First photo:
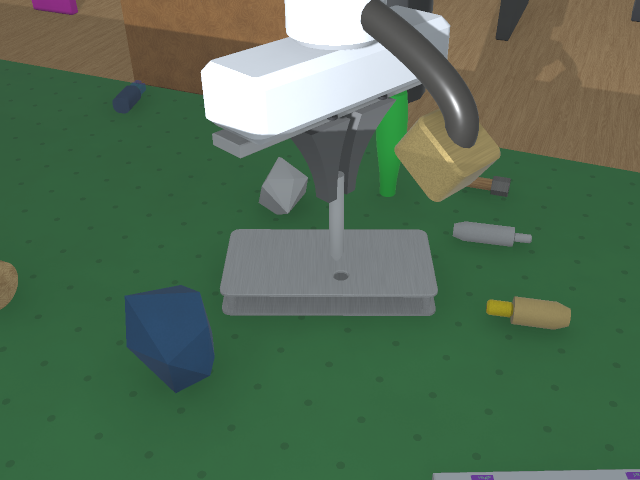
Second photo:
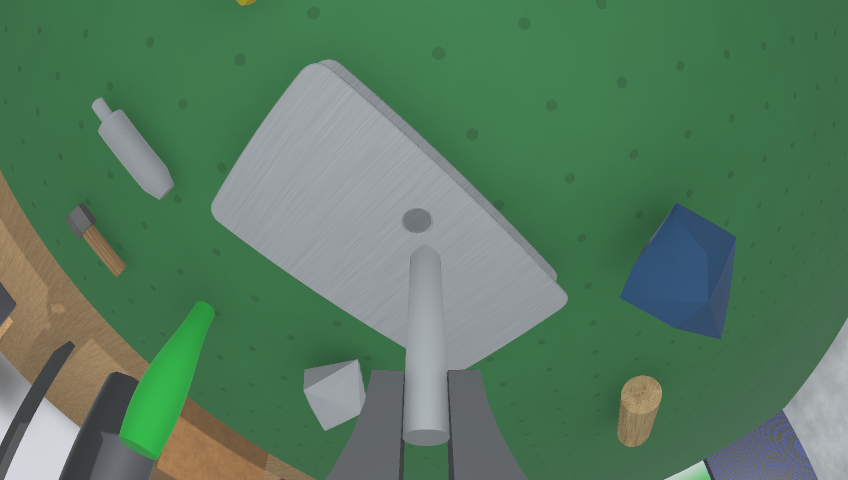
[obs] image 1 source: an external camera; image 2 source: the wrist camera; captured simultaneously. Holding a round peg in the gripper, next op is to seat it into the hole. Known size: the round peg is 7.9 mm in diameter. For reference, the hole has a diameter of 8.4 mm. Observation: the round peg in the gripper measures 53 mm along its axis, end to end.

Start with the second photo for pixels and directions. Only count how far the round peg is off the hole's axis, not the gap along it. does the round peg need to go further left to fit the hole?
yes

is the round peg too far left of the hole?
no

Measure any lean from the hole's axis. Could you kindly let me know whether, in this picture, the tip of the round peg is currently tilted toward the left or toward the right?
The tip is tilted toward the right.

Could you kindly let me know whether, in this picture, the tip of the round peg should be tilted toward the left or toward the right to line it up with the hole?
The tip should be tilted toward the left.

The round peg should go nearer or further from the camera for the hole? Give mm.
Nearer, 2 mm.

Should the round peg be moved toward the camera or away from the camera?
toward the camera

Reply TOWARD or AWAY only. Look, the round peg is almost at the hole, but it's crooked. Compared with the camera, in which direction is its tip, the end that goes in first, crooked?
TOWARD

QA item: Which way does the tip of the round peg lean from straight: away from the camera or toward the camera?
The tip leans 2° toward the camera.
